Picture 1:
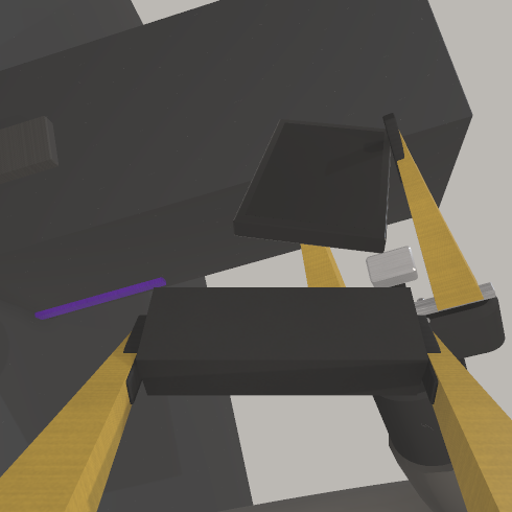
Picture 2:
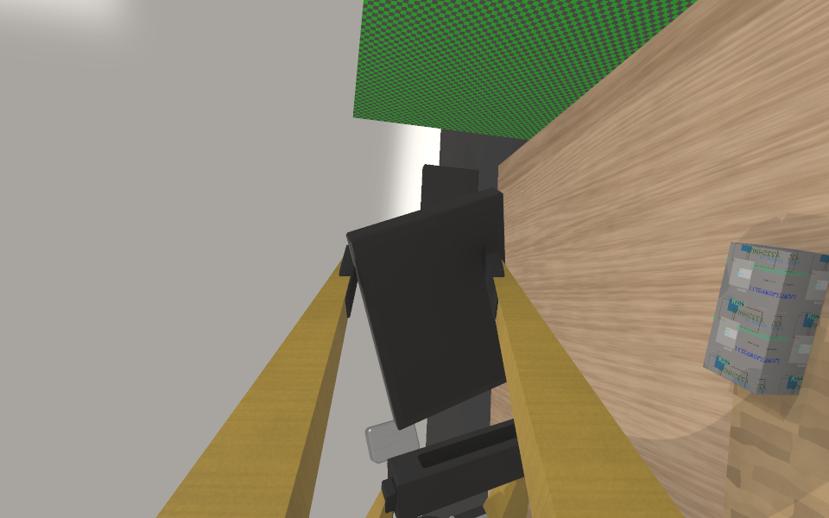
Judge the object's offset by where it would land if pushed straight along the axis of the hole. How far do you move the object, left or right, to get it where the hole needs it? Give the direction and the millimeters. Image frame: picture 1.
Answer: 16 mm left
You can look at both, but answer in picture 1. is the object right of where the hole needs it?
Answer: yes
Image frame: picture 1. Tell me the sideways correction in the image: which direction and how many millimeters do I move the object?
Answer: Left, 16 mm
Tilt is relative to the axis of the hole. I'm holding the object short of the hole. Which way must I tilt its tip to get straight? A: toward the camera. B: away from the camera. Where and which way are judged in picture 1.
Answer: B
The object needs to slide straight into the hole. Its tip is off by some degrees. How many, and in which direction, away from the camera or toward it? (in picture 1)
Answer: 4 degrees, toward the camera.
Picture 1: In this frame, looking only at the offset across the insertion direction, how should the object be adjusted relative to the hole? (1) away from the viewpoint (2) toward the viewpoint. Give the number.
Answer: 2
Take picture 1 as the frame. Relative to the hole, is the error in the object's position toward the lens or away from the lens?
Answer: Away from the lens
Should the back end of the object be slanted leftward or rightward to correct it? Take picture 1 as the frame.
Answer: It should be slanted leftward.
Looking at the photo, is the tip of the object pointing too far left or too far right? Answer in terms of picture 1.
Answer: It's pointing too far left.
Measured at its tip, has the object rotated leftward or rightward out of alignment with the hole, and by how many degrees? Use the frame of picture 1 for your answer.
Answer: Leftward, 10°
